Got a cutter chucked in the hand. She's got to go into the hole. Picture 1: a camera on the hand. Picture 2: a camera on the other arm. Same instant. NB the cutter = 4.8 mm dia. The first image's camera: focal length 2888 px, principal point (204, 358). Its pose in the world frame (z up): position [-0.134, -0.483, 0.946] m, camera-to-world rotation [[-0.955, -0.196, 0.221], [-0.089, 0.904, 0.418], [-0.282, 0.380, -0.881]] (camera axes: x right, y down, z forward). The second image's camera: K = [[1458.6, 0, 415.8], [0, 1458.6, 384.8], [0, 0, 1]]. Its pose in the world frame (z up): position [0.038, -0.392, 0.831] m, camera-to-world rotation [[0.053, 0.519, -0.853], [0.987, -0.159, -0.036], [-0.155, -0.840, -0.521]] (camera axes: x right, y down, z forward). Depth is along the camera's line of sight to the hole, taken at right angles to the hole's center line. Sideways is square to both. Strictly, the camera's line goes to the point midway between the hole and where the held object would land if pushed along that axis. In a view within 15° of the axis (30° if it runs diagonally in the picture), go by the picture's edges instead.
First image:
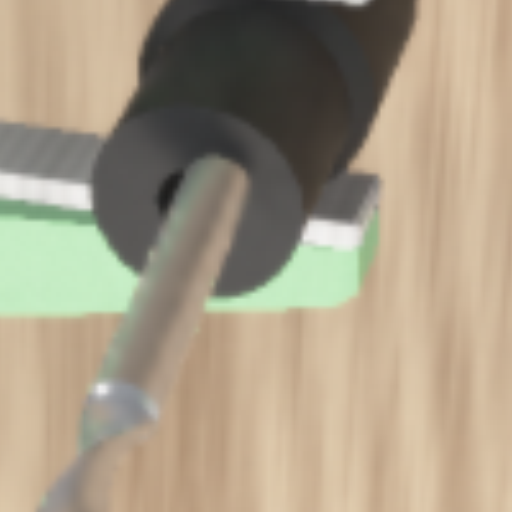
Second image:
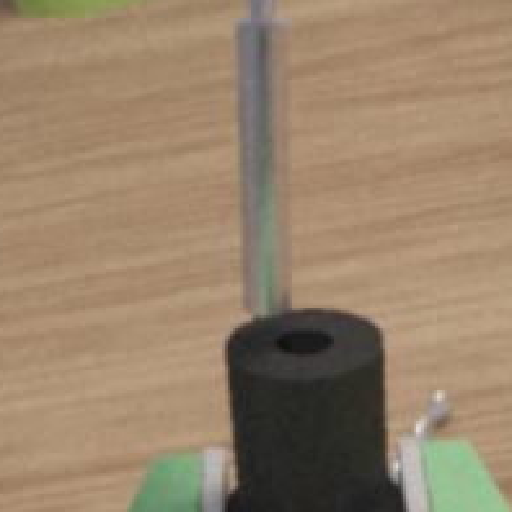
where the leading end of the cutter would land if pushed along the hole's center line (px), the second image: (269, 334)
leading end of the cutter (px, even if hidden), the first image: (218, 182)
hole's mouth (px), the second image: (304, 342)
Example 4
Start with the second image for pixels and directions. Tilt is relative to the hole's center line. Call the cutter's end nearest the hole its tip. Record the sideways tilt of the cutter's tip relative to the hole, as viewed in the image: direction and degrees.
Left, 3°
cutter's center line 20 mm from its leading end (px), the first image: (151, 342)
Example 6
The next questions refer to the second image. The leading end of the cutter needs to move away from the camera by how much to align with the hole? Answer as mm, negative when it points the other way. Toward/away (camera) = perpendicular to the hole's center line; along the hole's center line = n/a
-2.2
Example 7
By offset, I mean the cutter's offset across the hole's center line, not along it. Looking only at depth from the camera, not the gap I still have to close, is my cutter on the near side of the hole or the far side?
It's on the far side.
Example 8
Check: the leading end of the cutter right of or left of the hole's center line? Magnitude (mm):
3.3 mm left
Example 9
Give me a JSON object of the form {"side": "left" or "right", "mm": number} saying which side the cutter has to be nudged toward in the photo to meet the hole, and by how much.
{"side": "right", "mm": 3.3}
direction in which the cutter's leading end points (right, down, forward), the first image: [0.22, -0.56, 0.80]
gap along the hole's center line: 2.5 mm
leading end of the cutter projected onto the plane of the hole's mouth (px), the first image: (226, 166)
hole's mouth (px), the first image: (196, 205)
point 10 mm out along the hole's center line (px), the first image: (160, 273)
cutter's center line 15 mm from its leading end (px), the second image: (265, 164)
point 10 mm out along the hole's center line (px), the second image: (298, 247)
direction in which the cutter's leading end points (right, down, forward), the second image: [-0.03, 0.89, 0.45]
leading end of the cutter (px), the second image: (267, 311)
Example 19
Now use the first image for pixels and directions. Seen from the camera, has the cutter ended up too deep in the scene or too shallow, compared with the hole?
Too shallow
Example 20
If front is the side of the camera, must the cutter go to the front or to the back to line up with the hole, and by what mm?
To the back, 4.0 mm.
